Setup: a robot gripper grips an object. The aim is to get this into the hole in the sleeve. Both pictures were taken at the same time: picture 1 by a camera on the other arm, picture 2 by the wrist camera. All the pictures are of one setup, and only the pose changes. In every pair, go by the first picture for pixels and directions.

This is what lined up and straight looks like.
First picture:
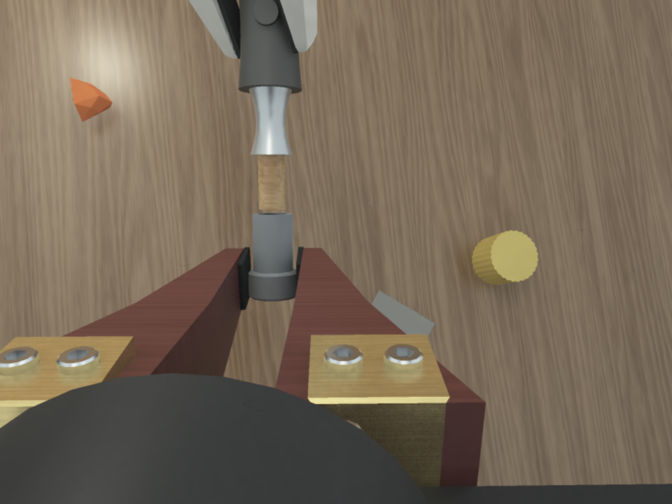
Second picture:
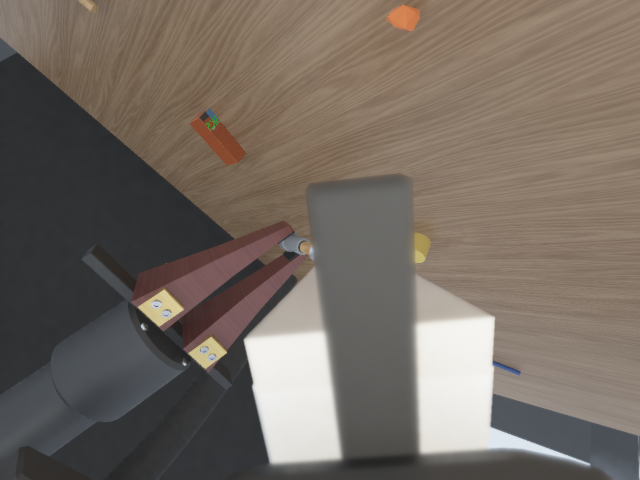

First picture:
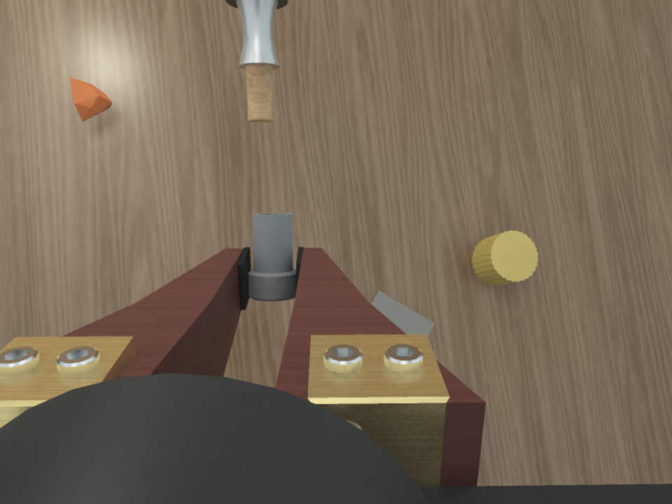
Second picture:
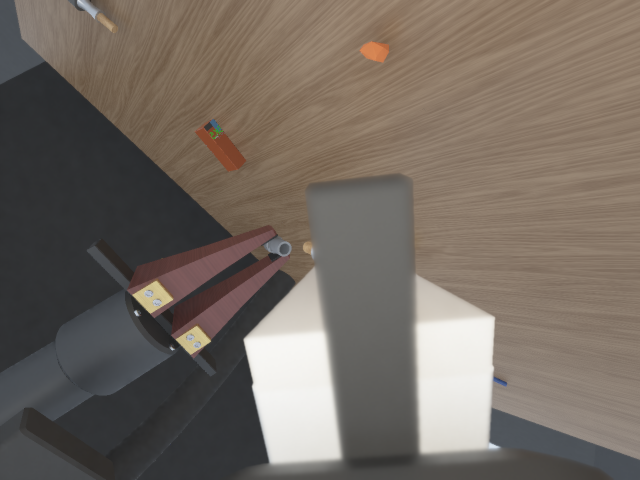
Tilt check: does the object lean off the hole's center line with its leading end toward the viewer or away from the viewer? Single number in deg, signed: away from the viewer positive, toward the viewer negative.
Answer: 0
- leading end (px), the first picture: (261, 120)
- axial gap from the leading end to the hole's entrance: 26.7 mm

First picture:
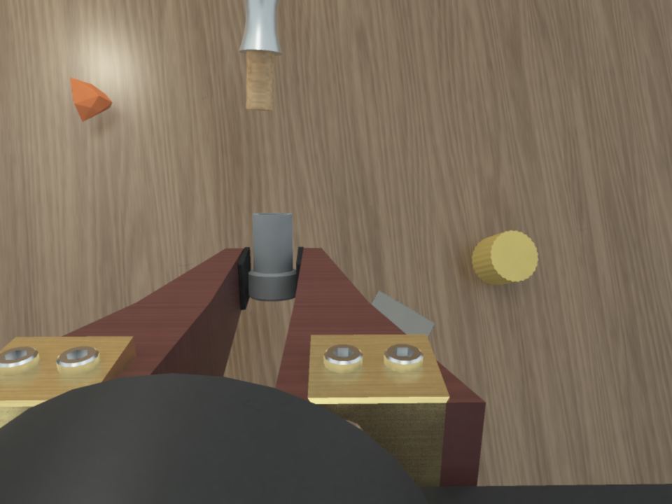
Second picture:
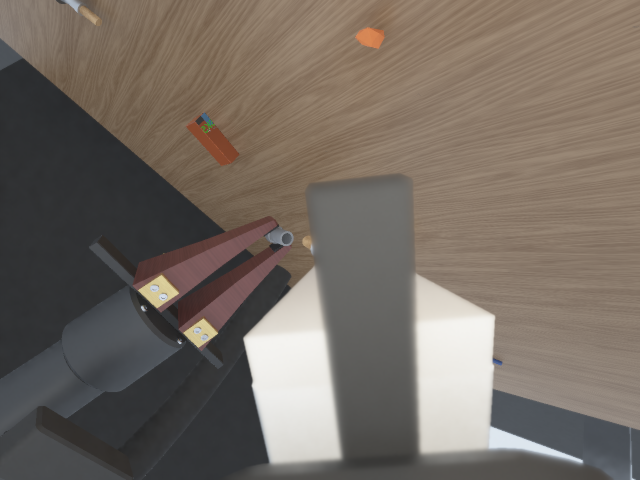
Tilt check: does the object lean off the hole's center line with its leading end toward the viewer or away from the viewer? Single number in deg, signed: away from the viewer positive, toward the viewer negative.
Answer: 5
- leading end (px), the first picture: (259, 109)
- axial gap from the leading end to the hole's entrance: 29.1 mm

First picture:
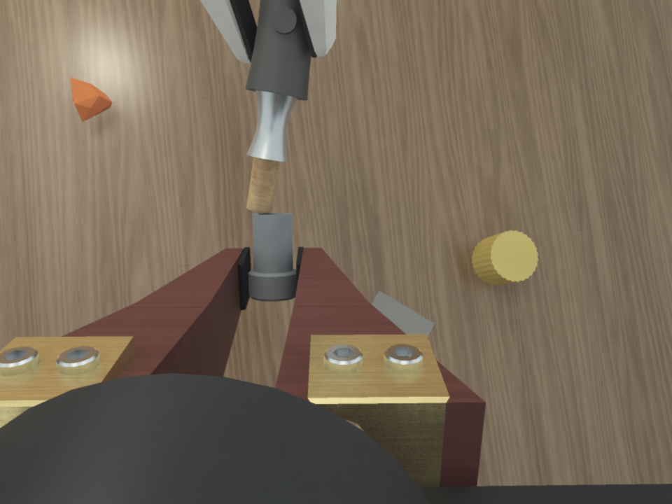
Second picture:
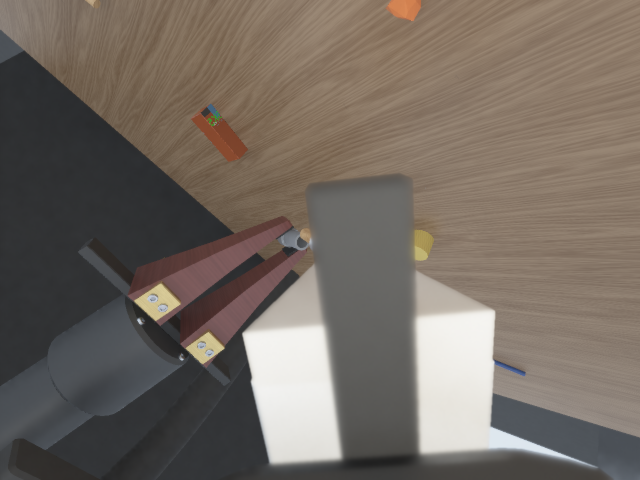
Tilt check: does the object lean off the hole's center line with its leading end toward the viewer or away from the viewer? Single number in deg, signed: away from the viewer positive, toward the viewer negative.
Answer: 6
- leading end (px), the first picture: (259, 210)
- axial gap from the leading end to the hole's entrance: 0.8 mm
